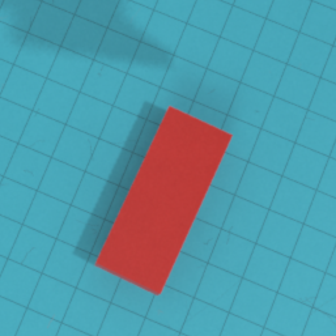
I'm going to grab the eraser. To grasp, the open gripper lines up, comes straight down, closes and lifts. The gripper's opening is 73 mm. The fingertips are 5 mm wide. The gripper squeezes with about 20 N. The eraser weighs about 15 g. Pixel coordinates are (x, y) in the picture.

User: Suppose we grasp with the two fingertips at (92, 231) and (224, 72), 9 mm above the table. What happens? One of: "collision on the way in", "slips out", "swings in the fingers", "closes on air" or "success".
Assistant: slips out
